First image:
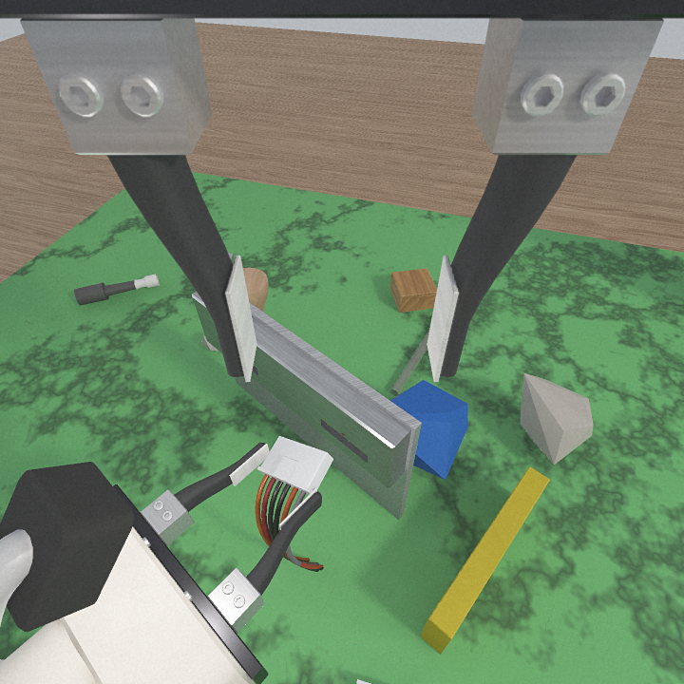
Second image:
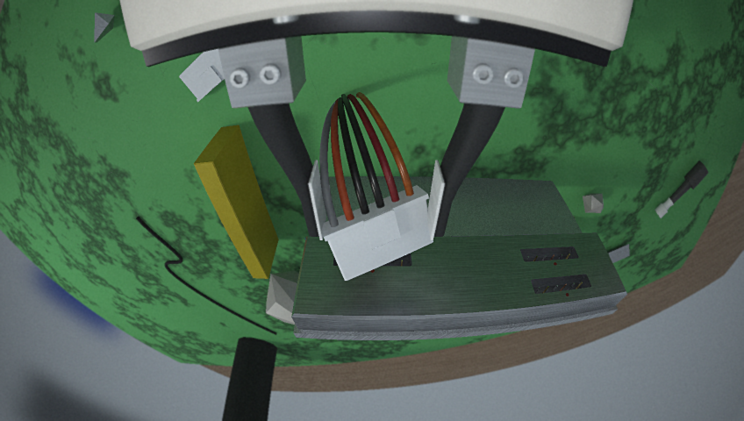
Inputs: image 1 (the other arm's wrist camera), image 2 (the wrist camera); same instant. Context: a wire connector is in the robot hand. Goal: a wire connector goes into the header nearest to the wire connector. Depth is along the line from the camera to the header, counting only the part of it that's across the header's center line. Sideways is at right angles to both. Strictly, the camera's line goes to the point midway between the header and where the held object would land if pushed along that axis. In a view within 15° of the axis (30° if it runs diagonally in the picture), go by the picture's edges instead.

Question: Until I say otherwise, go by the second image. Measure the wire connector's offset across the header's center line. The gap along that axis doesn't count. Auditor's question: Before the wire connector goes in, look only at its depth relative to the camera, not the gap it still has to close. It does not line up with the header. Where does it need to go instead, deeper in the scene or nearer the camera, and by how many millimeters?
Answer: Deeper in the scene, 16.9 mm

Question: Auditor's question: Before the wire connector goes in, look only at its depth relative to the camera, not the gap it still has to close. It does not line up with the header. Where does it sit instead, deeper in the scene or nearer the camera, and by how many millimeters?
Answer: Nearer the camera, 16.9 mm

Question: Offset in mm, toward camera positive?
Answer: 16.9 mm

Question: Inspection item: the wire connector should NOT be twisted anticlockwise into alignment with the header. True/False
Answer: True

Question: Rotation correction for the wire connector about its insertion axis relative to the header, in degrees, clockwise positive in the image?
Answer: +22.0

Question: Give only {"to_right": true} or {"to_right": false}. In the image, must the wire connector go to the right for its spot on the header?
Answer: {"to_right": false}

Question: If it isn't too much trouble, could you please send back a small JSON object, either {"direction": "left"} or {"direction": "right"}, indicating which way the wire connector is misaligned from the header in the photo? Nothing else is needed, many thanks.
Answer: {"direction": "right"}

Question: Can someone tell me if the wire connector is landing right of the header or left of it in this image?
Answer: It's landing right of it.

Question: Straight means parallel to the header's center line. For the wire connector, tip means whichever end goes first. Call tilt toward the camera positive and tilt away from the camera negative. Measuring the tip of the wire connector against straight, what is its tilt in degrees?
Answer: +12.4°

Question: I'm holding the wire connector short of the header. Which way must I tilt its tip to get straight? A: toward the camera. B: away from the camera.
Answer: B

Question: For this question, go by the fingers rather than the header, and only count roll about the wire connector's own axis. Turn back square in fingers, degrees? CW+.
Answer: +20.5°

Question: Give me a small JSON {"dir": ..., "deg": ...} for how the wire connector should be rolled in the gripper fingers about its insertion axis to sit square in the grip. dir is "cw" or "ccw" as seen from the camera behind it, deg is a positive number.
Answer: {"dir": "cw", "deg": 20.5}

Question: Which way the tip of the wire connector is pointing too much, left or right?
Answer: It points too much to the right.

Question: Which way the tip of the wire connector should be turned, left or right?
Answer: It should be turned to the left.
